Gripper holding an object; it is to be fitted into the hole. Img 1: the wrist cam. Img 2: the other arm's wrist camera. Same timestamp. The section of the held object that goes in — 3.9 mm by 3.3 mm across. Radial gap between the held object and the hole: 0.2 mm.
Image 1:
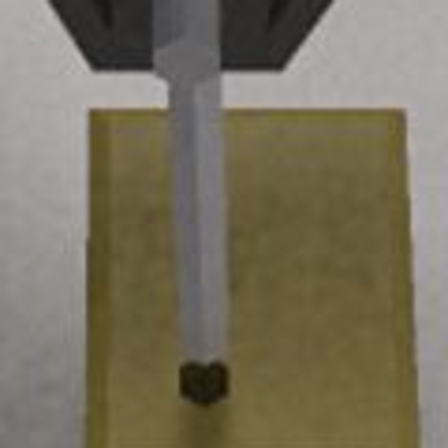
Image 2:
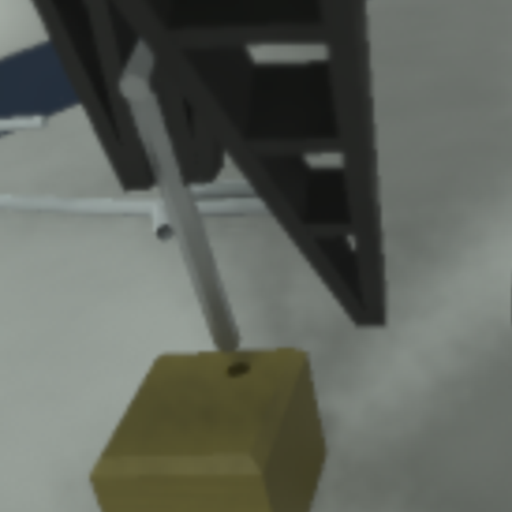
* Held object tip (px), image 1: [205, 345]
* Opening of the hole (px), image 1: [204, 380]
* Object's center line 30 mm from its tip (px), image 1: [193, 53]
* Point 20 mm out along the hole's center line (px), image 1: [210, 289]
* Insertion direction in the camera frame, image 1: [0.00, 0.36, 0.93]
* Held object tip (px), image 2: [228, 344]
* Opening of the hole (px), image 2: [237, 369]
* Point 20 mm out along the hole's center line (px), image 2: [209, 245]
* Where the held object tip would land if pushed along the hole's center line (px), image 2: [235, 374]
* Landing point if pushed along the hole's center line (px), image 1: [203, 365]
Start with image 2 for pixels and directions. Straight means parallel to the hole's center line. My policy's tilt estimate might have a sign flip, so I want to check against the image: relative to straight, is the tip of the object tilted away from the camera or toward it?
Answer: The tip is tilted away from the camera.
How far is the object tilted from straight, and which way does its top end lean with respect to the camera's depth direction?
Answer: 18 degrees, top end toward the camera
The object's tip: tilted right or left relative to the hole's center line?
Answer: Right
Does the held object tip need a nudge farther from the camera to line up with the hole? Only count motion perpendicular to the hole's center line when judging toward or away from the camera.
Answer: Yes
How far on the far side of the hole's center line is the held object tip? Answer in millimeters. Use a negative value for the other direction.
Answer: -1
